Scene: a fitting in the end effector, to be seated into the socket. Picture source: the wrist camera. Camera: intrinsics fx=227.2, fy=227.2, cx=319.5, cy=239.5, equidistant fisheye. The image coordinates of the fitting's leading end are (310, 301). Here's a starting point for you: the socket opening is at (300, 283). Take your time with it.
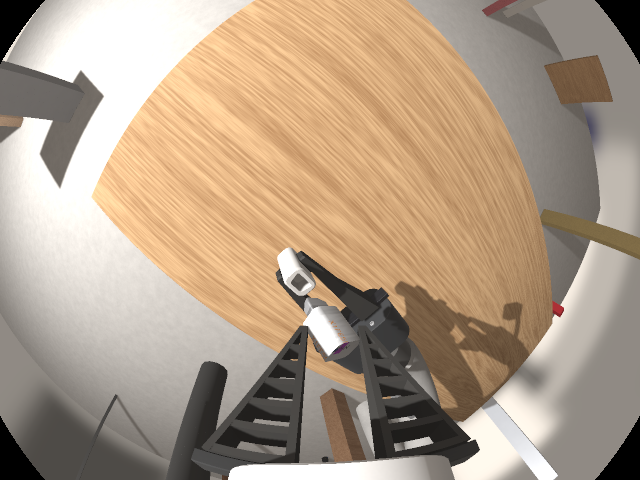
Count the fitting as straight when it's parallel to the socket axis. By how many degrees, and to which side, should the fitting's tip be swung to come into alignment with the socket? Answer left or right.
7 degrees, right

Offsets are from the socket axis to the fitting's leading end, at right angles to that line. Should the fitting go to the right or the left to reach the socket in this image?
The left

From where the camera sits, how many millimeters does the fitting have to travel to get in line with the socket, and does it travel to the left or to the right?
2 mm, to the left

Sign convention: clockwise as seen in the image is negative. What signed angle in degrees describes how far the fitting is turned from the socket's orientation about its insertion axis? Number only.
25

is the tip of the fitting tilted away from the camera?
no

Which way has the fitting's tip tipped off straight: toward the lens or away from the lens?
Toward the lens, by 19°.

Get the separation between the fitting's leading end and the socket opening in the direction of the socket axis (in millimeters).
26 mm

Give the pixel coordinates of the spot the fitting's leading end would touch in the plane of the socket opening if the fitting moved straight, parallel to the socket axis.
(301, 281)

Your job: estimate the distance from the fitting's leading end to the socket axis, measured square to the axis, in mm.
2 mm
